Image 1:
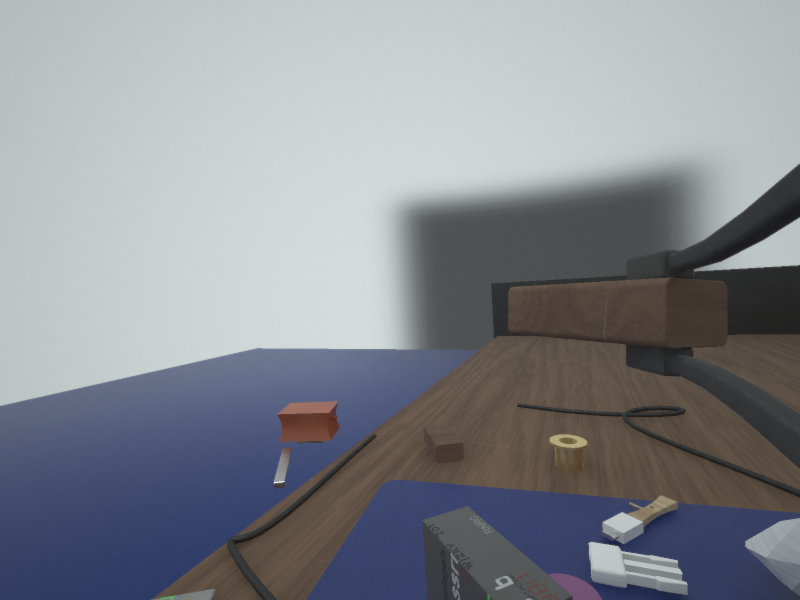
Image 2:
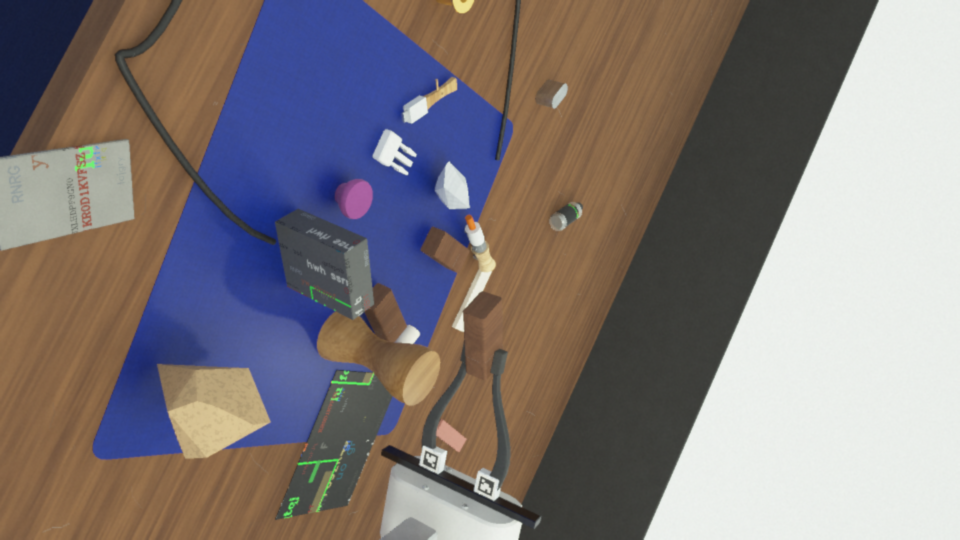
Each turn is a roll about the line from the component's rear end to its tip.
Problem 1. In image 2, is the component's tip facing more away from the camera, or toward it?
toward
